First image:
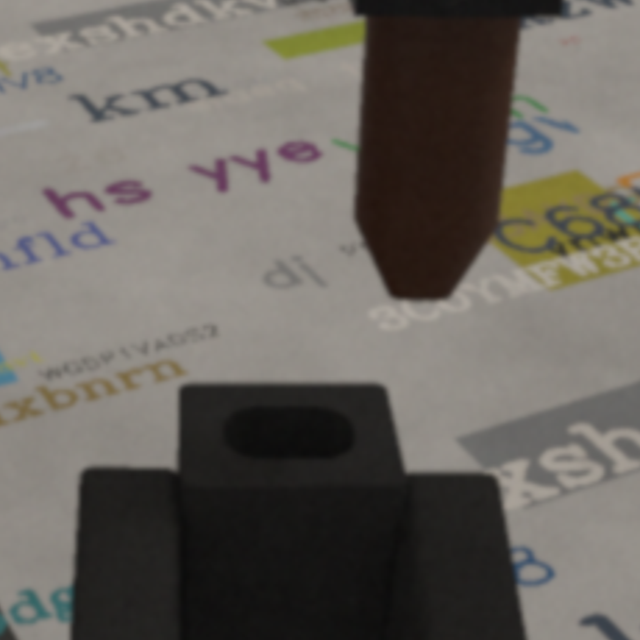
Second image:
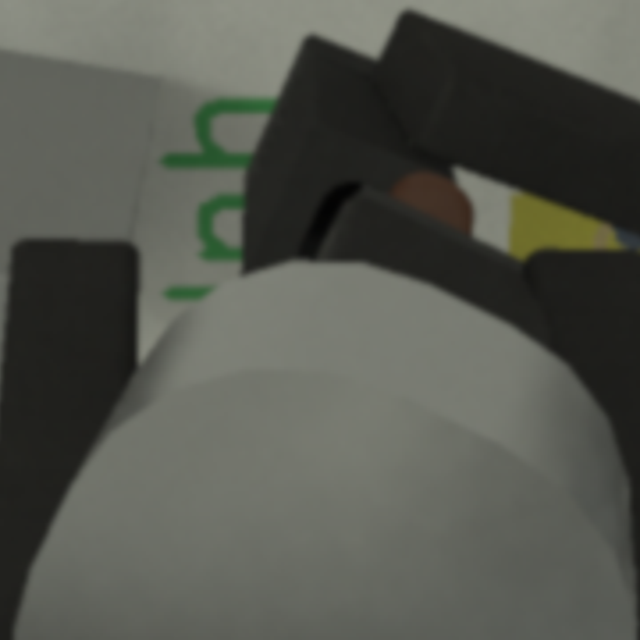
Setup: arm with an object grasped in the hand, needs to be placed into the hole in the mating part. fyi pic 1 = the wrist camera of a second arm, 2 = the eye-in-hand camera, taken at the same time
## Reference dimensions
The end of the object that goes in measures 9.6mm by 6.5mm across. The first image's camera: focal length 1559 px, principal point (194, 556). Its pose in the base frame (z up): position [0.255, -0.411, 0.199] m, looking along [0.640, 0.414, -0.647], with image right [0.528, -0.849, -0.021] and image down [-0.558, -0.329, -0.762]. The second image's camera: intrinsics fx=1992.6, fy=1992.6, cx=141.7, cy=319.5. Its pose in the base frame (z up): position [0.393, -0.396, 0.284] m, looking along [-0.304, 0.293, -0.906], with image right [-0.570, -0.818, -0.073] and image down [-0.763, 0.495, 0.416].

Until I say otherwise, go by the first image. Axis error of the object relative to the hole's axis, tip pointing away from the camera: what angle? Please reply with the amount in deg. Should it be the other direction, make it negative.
-8.3

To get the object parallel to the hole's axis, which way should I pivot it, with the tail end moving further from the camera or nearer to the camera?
Nearer

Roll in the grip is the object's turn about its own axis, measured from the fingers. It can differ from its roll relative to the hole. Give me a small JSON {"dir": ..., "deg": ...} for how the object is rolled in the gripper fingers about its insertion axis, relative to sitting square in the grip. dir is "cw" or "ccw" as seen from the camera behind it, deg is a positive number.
{"dir": "cw", "deg": 23.2}
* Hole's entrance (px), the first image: (289, 432)
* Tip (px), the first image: (419, 292)
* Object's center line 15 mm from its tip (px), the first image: (438, 70)
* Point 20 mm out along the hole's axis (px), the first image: (307, 186)
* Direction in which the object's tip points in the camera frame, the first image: [-0.01, 0.85, 0.53]
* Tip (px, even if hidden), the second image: (422, 216)
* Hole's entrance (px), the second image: (347, 238)
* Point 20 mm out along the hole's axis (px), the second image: (358, 332)
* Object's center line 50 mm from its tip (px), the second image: (356, 490)
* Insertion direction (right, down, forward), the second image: [0.06, -0.38, 0.92]
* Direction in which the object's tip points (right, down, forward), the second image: [0.20, -0.33, 0.92]
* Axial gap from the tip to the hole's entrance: 13 mm
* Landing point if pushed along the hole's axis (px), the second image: (410, 162)
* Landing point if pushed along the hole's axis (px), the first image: (398, 447)
